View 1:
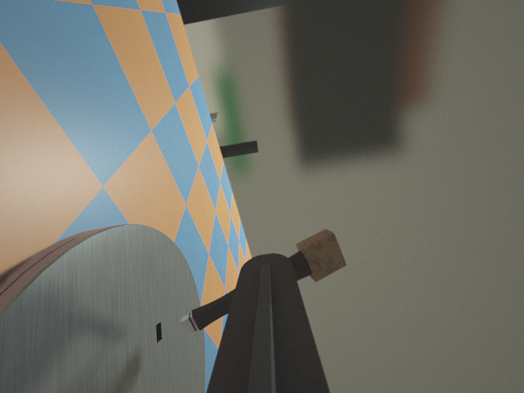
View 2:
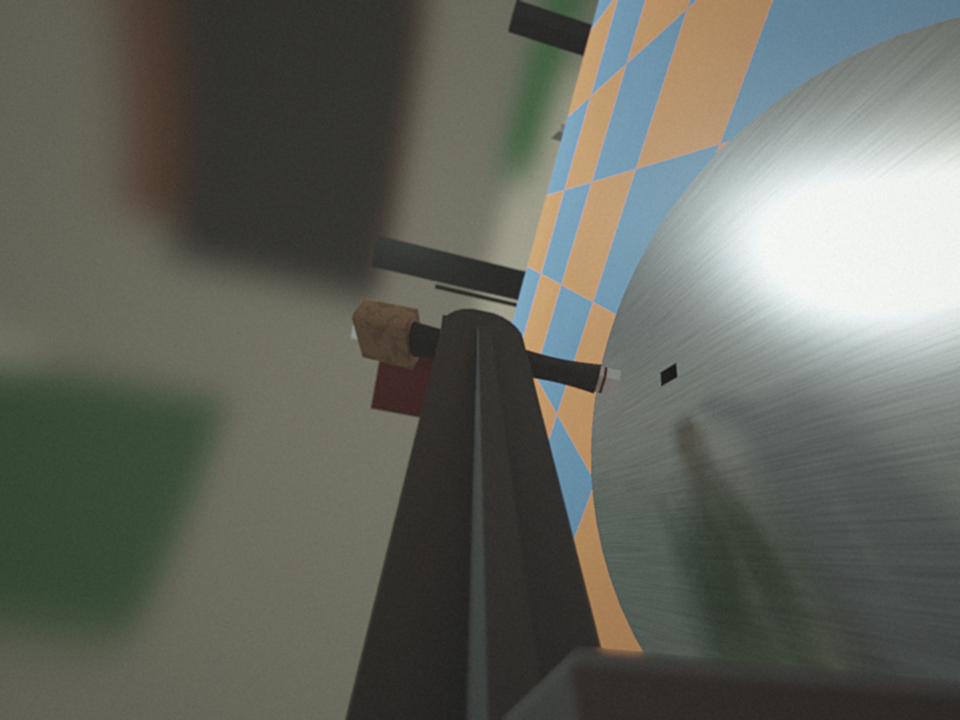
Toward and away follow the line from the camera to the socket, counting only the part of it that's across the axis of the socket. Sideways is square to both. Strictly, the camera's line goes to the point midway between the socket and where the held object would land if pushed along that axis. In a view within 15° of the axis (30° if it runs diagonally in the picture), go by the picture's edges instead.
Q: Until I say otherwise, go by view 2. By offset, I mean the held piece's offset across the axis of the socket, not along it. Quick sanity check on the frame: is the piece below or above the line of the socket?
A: Below

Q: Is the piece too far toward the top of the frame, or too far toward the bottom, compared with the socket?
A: Too far toward the bottom

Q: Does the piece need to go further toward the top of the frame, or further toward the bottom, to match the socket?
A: Further toward the top

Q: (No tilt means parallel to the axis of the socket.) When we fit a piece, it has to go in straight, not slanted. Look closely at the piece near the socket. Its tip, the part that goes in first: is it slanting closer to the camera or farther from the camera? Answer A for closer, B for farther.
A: A

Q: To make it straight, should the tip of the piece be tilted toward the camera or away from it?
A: The tip should be tilted 20° away from the camera.
